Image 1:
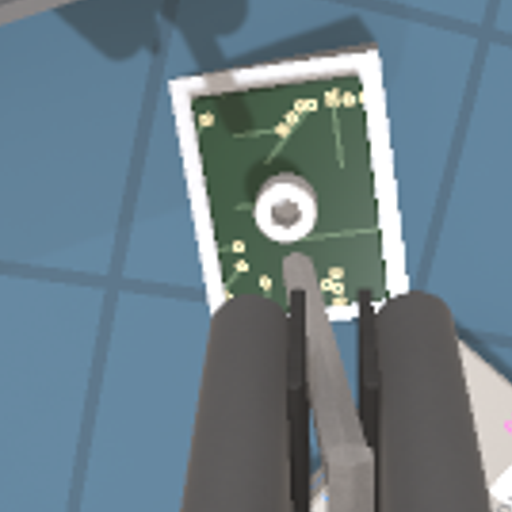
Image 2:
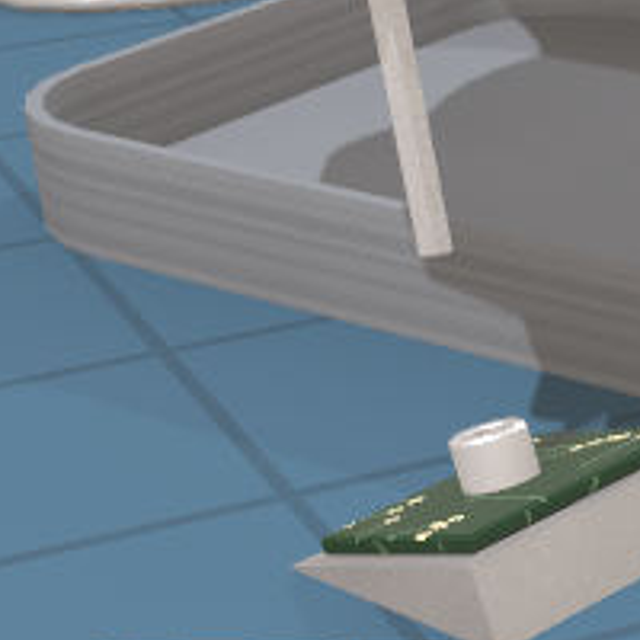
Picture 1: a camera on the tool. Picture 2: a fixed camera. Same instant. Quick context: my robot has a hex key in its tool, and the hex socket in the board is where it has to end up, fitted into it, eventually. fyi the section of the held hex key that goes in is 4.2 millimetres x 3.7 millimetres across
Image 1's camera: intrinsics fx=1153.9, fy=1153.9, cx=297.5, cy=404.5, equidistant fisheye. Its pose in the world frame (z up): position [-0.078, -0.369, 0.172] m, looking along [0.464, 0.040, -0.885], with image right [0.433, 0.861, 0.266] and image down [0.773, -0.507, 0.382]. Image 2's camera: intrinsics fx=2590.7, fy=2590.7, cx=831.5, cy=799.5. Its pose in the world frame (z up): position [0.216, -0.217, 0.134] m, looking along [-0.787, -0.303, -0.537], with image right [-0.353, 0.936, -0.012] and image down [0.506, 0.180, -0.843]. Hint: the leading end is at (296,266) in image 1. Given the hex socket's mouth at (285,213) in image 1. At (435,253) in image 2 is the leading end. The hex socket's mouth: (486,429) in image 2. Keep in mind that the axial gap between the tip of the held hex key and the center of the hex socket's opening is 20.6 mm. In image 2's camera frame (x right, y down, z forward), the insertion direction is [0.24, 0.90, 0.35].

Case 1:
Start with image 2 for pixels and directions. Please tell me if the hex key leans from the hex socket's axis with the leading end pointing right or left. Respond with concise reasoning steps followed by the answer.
Leading end at (435,253)
20 mm back along its center line: (399,67)
If it were straight, that would be at (379,70)
The difference has a component of 19.4 px right
At about 9.41 px/mm, that's 19.4 / 9.41 = 2.1 mm
Its tail end leans asin(2.1 / 20) = 6° that way, so its leading end points left
Answer: Left

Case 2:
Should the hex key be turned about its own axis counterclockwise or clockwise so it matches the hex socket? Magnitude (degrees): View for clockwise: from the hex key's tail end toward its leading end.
Hard to tell from this view: somewhere between 1° counterclockwise and 33° counterclockwise. I'd look again from closer, or from another side.

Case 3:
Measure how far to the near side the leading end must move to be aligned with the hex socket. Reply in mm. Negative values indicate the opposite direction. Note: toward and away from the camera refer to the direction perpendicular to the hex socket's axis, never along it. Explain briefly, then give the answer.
Image 2: leading end at (435,253), hex socket at (486,429)
Image 1: leading end at (296,266), hex socket at (285,213)
Let g be the gap along the axis, d the offset away from image 2's camera, and s the offset to the right in image 2
s ≈ 0.4 mm
In image 2 it looks 19.8 mm out along the axis: 0.98 g + 0.19 d = 19.8
In image 1 it looks 2.5 mm across the axis (right is positive): -0.92 d + 0.38 s = 2.5
Solving: g = 20.7 mm, d = -2.6 mm
Answer: -2.6

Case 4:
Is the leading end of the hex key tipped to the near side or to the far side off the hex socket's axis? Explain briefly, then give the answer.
If it were straight, the hex key would be seen about 83° from end-on
It's seen about 80° from end-on
Its tail end leans 83 - 80 = 3° to the near side, so its leading end points to the far side
Answer: Far side

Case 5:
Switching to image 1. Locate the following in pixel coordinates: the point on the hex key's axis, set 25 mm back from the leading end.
(312,327)

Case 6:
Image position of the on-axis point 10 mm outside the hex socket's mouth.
(282,234)

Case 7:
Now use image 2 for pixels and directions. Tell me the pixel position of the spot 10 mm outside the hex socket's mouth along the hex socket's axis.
(460,344)

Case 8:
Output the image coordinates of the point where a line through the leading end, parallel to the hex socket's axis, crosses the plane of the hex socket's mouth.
(490,433)

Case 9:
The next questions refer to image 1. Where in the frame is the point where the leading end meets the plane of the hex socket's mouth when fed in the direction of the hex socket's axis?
(301,220)

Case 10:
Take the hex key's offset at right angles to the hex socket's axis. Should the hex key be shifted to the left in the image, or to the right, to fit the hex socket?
It should be shifted to the left.
